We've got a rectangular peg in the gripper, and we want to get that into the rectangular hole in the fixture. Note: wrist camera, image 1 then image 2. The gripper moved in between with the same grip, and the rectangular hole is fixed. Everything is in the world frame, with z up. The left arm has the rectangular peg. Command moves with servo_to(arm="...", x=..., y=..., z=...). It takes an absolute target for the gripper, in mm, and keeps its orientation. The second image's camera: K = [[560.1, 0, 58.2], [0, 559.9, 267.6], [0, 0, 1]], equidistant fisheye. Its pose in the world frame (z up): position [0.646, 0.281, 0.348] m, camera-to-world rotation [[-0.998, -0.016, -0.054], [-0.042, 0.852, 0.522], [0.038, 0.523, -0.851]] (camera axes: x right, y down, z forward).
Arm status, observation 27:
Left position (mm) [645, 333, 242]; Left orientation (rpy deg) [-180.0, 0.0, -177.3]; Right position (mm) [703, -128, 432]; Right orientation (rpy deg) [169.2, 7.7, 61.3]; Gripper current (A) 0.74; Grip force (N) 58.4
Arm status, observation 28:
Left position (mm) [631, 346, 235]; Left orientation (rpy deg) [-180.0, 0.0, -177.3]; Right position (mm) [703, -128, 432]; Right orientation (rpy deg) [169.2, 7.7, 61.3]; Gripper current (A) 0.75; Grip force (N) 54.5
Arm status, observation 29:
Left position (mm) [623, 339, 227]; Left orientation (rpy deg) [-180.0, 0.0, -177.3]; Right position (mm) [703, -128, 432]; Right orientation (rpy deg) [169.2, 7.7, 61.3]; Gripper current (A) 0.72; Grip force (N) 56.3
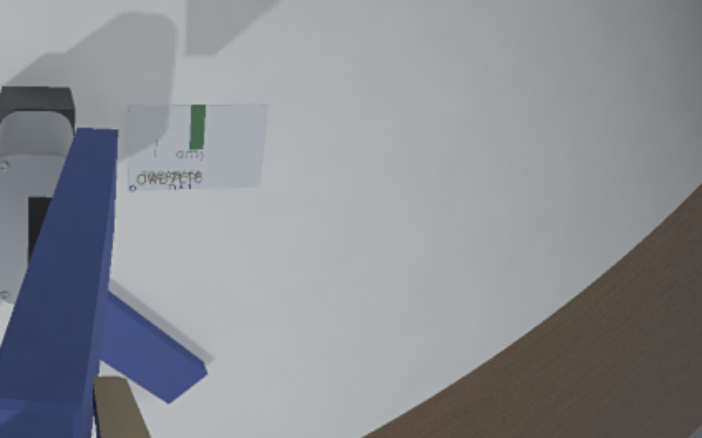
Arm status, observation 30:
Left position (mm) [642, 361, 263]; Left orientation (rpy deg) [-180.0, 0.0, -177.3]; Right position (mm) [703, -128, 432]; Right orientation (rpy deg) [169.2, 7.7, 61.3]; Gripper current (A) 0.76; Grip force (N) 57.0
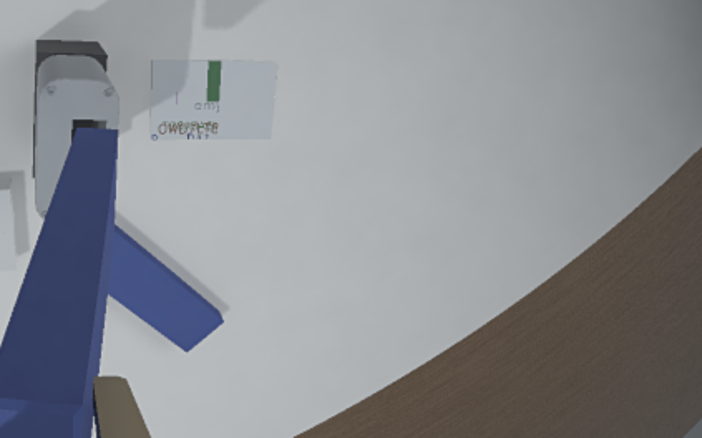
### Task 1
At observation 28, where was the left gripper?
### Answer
[631, 346, 235]
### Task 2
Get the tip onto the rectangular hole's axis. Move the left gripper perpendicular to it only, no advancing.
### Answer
servo_to(arm="left", x=641, y=372, z=263)
